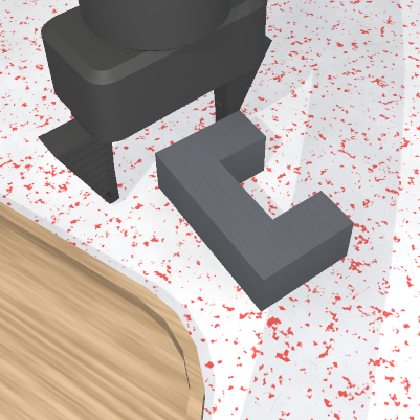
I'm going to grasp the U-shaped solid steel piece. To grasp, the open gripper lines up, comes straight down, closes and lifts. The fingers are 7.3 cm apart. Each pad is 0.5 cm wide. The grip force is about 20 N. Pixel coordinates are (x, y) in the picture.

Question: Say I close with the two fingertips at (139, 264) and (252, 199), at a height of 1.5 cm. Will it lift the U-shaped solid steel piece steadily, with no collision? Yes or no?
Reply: Yes
